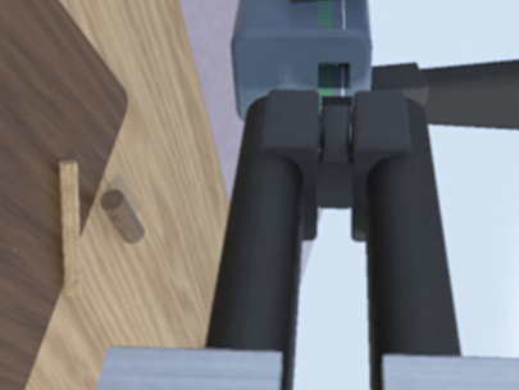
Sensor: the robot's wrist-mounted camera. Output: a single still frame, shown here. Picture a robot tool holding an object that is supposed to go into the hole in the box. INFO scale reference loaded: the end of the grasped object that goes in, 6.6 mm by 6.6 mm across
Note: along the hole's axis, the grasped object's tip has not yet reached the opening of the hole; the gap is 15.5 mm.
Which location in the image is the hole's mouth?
(333, 76)

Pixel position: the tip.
(336, 108)

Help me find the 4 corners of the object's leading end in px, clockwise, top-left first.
(321, 94), (352, 95), (351, 122), (321, 121)

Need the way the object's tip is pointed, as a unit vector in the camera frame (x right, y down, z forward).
[0.05, -0.47, 0.88]

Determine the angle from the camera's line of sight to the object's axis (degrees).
27

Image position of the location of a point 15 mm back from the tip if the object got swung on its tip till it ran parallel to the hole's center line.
(337, 155)

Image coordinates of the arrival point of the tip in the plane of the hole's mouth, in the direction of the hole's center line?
(335, 66)

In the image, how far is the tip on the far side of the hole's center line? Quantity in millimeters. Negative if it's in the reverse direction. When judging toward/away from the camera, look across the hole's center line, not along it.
-2.8

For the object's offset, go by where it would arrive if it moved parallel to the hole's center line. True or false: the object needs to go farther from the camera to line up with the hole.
True

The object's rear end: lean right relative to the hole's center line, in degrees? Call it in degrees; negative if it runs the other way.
-1

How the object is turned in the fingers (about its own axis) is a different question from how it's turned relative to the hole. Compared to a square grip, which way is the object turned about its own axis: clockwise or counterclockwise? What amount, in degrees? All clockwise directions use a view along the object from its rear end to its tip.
0°

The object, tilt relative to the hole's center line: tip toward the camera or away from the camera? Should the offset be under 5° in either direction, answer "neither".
Away
